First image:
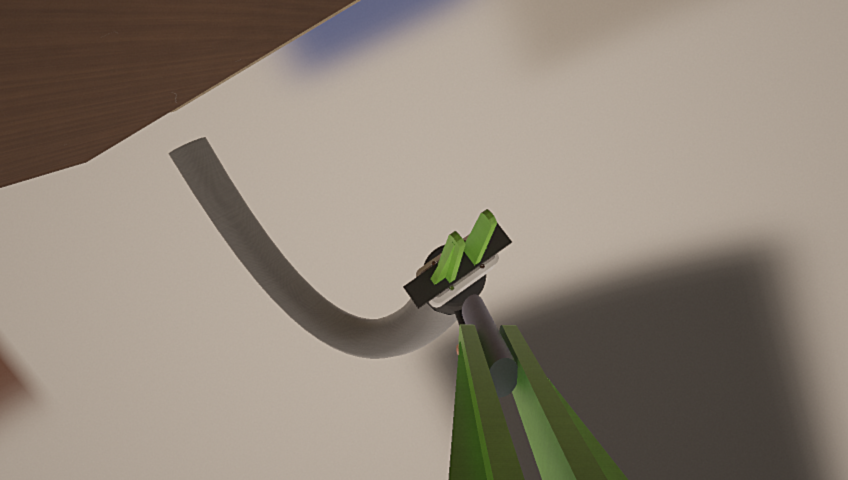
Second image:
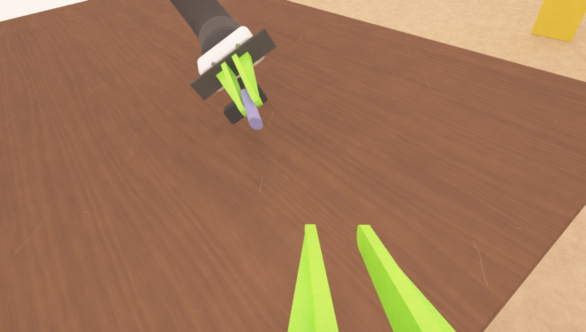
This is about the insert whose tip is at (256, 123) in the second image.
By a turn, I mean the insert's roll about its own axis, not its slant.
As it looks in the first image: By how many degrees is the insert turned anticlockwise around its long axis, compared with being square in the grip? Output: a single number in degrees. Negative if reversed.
-13
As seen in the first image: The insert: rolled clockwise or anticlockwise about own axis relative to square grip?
Clockwise
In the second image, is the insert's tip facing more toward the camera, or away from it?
Toward
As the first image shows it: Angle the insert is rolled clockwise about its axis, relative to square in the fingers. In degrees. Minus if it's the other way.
13
